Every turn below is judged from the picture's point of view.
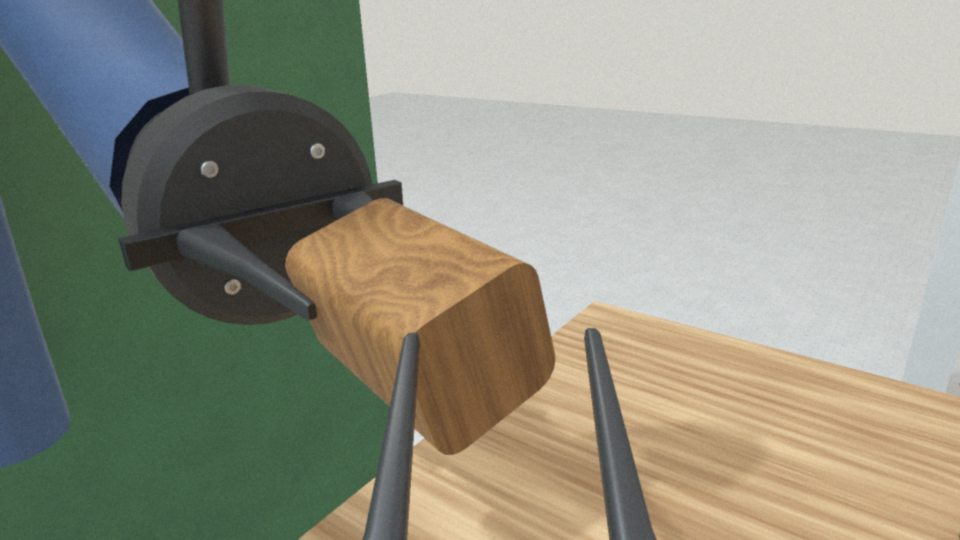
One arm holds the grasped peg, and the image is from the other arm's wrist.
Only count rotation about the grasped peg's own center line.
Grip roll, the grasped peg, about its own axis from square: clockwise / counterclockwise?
counterclockwise
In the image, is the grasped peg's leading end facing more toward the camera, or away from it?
toward
